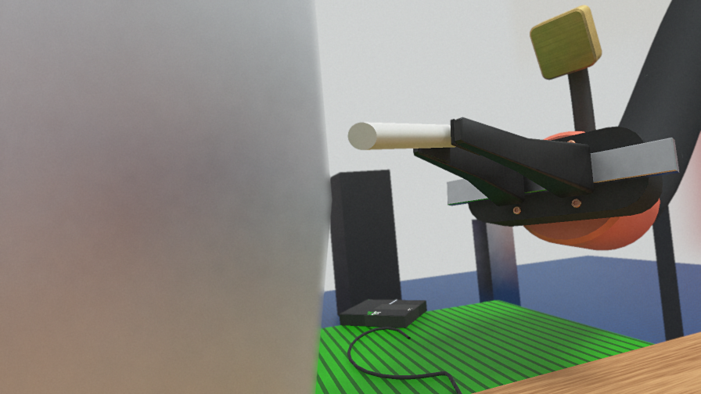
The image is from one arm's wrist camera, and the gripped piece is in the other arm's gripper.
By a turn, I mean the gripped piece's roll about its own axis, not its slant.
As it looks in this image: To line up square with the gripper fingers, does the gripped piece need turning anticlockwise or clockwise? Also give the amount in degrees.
16° anticlockwise
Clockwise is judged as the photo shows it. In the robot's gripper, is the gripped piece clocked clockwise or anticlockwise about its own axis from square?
clockwise
